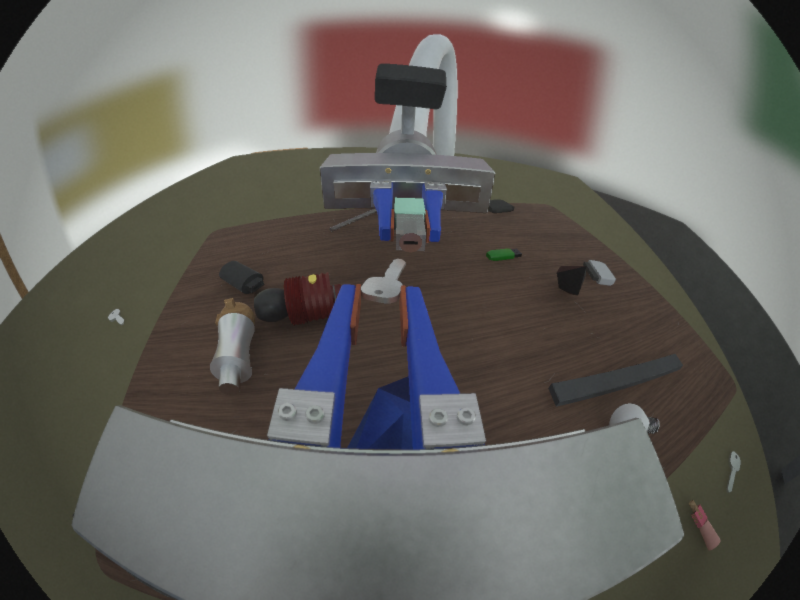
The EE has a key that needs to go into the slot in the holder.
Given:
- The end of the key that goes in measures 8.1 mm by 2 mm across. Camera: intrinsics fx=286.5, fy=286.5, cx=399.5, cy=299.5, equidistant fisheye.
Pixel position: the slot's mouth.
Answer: [410, 242]
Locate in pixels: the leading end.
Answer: [399, 260]
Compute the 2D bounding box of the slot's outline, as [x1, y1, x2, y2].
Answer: [403, 240, 417, 244]
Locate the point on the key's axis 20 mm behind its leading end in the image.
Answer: [390, 275]
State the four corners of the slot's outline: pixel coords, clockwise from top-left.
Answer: [403, 240], [417, 241], [417, 244], [403, 244]
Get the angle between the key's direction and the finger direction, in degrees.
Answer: 17°
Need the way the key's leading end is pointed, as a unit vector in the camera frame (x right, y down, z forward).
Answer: [0.24, -0.50, 0.83]
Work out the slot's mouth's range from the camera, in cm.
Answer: 17.7 cm
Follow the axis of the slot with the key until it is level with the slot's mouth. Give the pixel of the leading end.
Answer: [399, 246]
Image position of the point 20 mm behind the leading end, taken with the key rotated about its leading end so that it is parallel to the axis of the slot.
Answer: [399, 283]
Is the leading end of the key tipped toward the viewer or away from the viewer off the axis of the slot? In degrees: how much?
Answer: away, 13°
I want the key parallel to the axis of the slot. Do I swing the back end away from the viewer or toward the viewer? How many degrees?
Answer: away, 13°
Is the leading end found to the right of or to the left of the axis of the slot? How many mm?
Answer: left, 6.7 mm
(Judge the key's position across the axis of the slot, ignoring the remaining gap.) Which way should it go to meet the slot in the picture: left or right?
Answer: Right
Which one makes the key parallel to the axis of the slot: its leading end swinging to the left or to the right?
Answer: left
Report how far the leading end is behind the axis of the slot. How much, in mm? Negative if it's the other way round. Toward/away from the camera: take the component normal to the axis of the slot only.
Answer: 2.4
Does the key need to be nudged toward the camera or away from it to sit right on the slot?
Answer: Toward it
